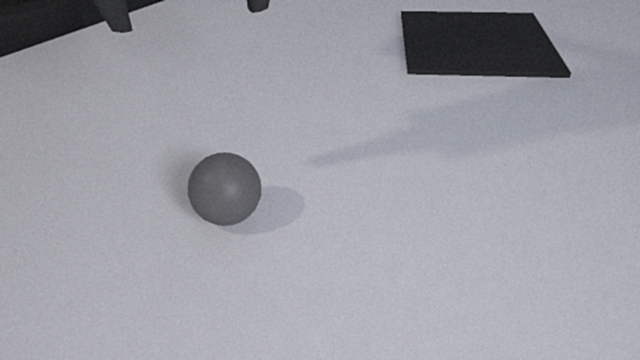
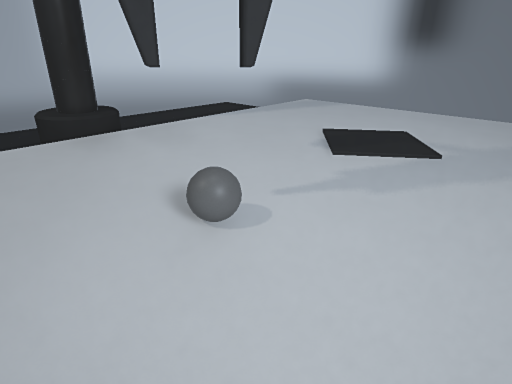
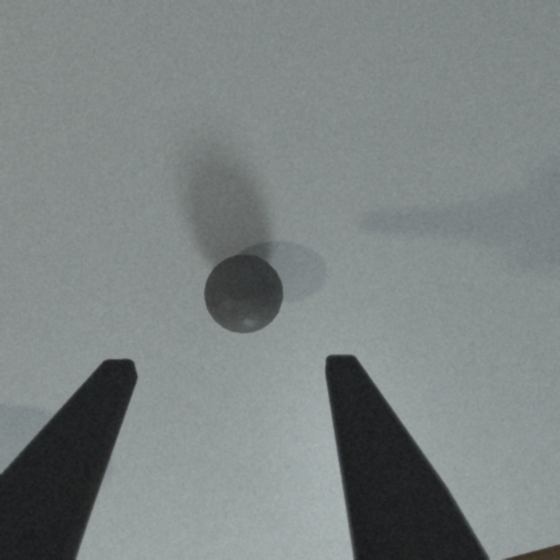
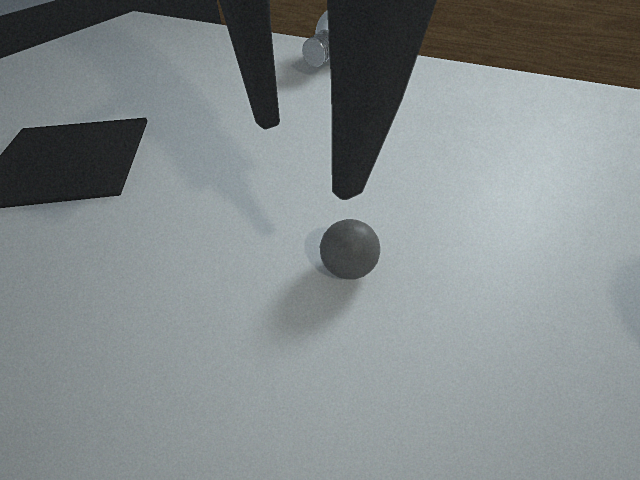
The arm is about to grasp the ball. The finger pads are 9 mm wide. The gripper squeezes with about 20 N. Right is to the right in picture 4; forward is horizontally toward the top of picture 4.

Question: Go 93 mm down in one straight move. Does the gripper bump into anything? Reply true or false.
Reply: true
